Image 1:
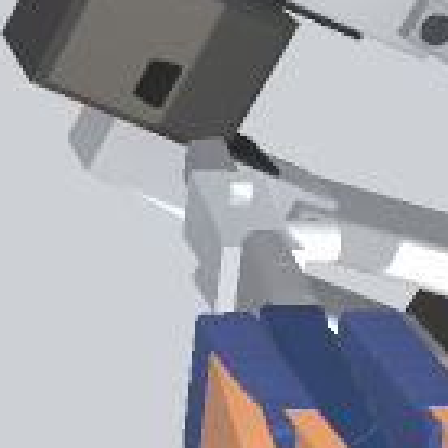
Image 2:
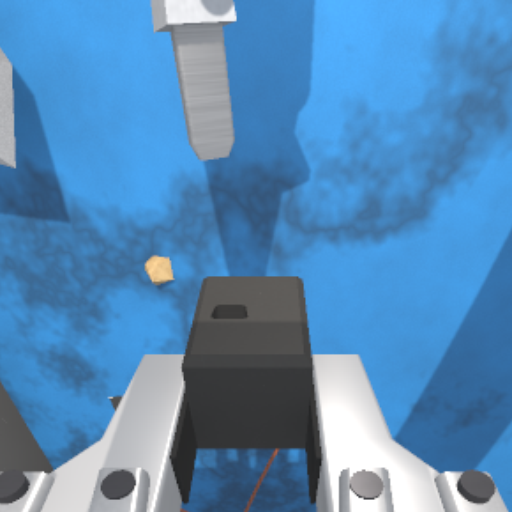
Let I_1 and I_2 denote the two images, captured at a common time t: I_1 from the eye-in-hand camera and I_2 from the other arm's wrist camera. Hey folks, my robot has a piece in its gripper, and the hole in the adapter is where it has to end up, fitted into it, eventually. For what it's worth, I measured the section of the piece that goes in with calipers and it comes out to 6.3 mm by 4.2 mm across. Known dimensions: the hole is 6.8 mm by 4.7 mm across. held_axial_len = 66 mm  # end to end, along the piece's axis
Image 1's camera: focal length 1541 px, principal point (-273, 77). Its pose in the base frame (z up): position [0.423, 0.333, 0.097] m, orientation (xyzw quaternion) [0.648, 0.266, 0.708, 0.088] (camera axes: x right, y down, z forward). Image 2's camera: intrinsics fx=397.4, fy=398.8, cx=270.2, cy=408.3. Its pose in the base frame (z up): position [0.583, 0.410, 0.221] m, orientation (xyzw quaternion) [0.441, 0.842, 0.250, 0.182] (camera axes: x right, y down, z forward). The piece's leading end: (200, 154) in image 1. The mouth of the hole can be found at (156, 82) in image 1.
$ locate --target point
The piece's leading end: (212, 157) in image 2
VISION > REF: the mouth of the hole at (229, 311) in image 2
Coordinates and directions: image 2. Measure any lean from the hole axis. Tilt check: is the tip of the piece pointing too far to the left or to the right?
right
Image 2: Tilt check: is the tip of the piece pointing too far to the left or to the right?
right
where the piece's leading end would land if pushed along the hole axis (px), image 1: (144, 84)
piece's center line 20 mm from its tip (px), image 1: (234, 231)
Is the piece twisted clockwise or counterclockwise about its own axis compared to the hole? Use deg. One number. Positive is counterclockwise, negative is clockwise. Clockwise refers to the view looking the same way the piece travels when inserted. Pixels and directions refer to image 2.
24
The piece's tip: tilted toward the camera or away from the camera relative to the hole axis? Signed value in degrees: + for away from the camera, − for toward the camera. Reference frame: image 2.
-6
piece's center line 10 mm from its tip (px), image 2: (199, 66)
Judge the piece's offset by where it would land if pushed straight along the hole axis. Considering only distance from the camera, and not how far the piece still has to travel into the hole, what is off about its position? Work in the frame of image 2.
It is too far from the camera
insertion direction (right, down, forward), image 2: [0.00, 0.70, 0.71]
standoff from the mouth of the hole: 24 mm
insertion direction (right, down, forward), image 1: [-0.02, -0.34, 0.94]
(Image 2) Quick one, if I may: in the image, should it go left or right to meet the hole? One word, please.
right
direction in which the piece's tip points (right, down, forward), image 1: [0.10, -0.36, 0.93]
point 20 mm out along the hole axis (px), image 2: (220, 194)
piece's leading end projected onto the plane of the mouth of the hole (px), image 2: (225, 307)
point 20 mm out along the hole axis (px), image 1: (202, 138)
